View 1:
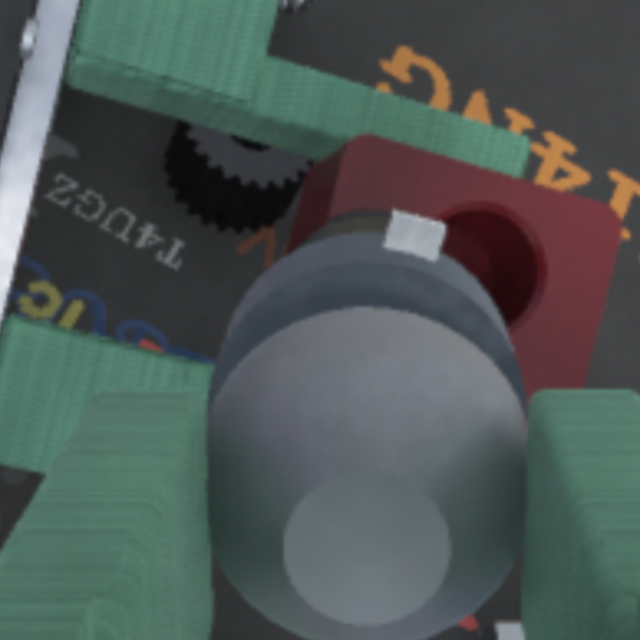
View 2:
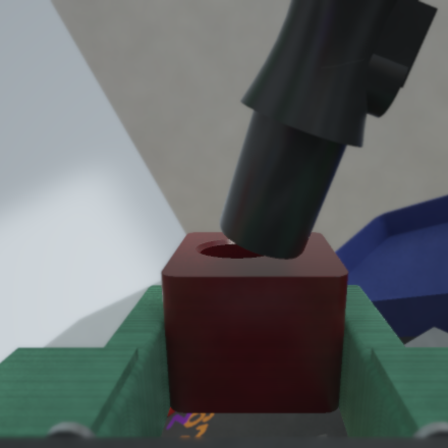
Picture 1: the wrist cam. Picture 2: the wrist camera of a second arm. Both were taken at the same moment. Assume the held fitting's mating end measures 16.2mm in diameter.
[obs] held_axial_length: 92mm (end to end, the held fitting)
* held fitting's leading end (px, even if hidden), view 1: (366, 270)
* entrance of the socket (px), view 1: (481, 271)
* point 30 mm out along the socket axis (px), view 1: (560, 254)
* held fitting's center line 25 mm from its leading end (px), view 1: (366, 317)
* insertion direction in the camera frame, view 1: [-0.22, -0.06, 0.97]
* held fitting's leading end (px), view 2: (260, 238)
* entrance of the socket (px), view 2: (238, 247)
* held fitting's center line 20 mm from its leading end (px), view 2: (300, 127)
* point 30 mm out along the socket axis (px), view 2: (236, 98)
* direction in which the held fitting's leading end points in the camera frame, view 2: [-0.32, 0.83, 0.46]
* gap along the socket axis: 5 mm
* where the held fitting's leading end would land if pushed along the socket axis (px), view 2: (260, 267)
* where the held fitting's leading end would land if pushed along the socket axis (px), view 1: (357, 273)

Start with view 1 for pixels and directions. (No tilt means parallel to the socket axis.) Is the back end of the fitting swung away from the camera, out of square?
No

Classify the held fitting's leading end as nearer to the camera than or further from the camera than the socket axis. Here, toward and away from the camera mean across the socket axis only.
nearer

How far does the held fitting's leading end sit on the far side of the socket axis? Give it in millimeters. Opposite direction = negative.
-17

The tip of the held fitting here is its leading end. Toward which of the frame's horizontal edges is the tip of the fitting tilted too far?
Toward the top edge

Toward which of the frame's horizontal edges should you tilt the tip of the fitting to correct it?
Toward the bottom edge

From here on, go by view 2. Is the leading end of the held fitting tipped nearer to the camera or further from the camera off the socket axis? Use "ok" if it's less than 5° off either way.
further

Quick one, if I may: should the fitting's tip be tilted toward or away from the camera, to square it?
Toward

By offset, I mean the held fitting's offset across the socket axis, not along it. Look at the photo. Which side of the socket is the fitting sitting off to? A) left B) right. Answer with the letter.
B

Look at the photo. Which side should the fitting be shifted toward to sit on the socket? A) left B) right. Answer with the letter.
A
